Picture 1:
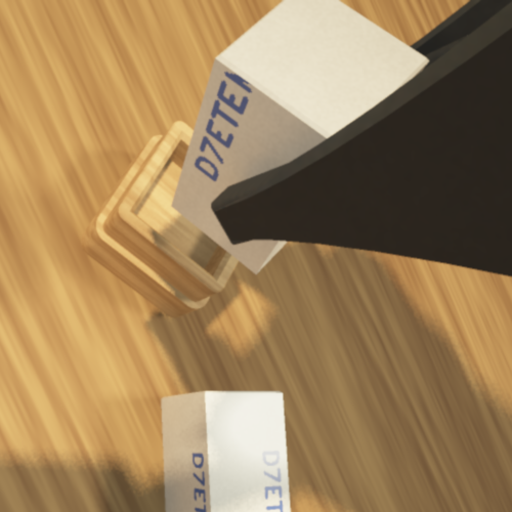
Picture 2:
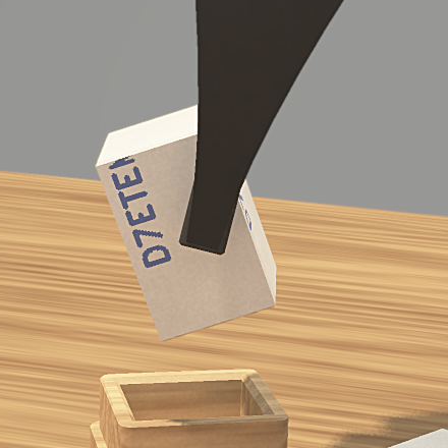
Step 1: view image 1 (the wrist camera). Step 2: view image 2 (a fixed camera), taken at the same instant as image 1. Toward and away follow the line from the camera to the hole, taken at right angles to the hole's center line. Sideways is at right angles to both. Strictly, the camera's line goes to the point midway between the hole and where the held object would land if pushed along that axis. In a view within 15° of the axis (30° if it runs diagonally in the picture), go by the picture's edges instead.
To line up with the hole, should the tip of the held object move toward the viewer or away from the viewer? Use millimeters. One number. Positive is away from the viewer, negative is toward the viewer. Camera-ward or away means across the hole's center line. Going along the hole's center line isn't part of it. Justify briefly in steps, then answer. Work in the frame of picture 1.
Picture 1: leading end at (245, 207), hole at (199, 205)
Picture 2: leading end at (221, 304), hole at (191, 395)
Let g be the gap along the axis, d the offset away from picture 1's camera, and s the offset downward in picture 1
s ≈ 7.1 mm
In picture 1 it looks 8.0 mm out along the axis: 0.63 g + 0.78 d - 0.03 s = 8.0
In picture 2 it looks 19.1 mm out along the axis: 0.95 g + 0.3 d - 0.05 s = 19.1
Solving: g = 23.0 mm, d = -8.1 mm
So: 8.1
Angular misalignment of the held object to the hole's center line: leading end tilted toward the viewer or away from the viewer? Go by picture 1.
away
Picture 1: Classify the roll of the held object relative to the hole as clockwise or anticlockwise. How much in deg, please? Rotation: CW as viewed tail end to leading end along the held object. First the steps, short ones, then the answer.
Across its leading end, its midline runs from (206, 177) to (286, 239)
Matched to the hole, that would run from (200, 185) to (292, 230)
So it's rolled about 14° clockwise
So: clockwise, 14°
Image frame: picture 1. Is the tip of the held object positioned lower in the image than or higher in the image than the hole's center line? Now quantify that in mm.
lower, 7.1 mm
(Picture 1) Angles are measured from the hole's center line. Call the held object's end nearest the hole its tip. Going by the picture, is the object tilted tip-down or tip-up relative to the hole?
tip-down
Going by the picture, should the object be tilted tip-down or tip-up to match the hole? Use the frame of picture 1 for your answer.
tip-up
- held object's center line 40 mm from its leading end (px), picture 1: (324, 57)
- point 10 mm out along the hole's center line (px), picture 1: (220, 189)
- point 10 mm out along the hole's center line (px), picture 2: (193, 351)
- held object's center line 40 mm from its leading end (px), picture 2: (158, 130)
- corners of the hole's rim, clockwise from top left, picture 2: (119, 378), (241, 374), (267, 412), (137, 418)
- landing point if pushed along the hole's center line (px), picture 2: (218, 409)
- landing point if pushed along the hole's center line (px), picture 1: (193, 241)
